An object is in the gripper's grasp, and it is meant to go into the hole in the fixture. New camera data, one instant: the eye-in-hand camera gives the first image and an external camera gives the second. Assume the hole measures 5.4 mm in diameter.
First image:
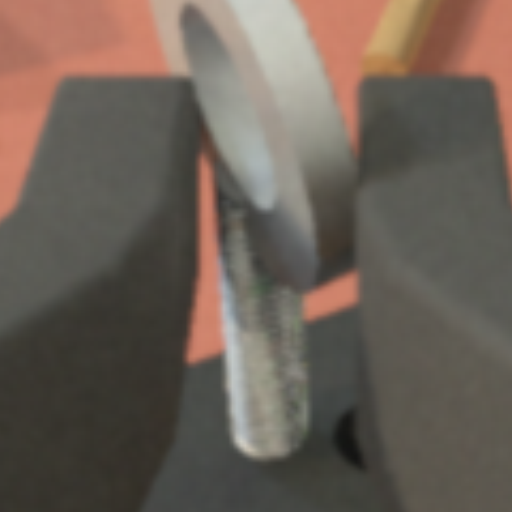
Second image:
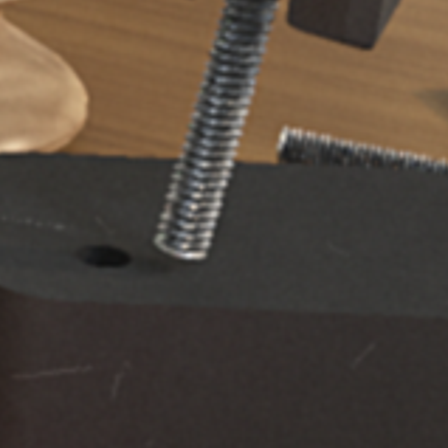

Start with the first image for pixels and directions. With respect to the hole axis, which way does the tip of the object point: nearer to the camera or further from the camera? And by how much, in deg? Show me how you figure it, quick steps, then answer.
If it were straight, the object would be seen about 37° from end-on
It's seen about 28° from end-on
Its top leans 37 - 28 = 9° nearer to the camera, so its tip points further from the camera
Answer: 9° further
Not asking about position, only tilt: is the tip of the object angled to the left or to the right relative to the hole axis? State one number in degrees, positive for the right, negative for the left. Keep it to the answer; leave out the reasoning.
4
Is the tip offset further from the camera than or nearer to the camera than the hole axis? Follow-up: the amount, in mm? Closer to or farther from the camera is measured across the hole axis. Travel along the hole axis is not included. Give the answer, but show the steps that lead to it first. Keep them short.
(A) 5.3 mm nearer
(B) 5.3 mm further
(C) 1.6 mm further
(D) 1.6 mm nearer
The first image: tip at (270, 424), hole at (374, 437)
The second image: tip at (179, 250), hole at (103, 256)
Let g be the gap along the axis, d the offset away from the first image's camera, and s the offset to the right in the first image
s ≈ -6.8 mm
In the first image it looks -0.3 mm out along the axis: 0.61 g + 0.79 d + 0.03 s = -0.3
In the second image it looks 1.3 mm out along the axis: 0.92 g - 0.35 d + 0.15 s = 1.3
Solving: g = 1.9 mm, d = -1.6 mm
Answer: D
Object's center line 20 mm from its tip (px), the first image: (260, 256)
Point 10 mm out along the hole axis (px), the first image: (389, 337)
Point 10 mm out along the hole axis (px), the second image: (116, 154)
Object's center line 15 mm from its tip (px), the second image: (225, 92)
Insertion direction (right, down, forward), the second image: [-0.06, 0.85, 0.52]
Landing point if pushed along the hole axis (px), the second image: (176, 270)
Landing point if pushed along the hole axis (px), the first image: (268, 443)
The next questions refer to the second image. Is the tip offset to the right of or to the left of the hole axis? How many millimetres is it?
6.9 mm right
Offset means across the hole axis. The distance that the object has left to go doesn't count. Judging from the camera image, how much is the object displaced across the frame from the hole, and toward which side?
6.9 mm toward the right
